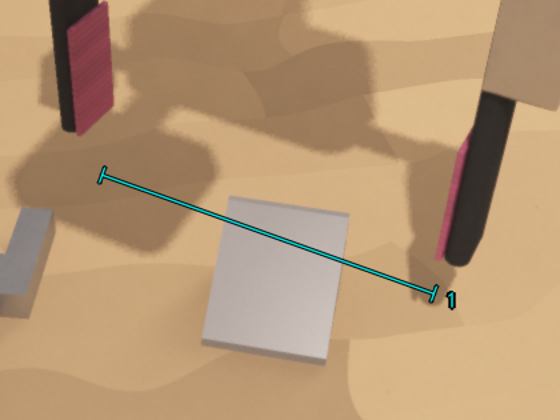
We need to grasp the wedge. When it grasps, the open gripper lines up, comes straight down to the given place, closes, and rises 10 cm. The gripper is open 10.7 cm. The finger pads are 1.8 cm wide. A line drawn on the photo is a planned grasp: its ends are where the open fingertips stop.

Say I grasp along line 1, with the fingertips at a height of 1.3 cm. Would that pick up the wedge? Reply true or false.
true
